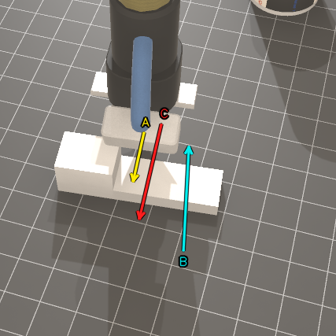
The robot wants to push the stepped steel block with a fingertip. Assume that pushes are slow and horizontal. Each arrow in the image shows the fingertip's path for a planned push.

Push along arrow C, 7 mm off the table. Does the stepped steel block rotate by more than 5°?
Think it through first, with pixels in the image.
The push goes from (161, 124) to (139, 218).
In the image, it goes mostly down.
The center of mass is at (120, 173). Projected to the push's height, it's at (121, 177).
The push's line passes right of the center of mass.
Pushing down, right of the center of mass, turns it clockwise.
Answer: Yes.
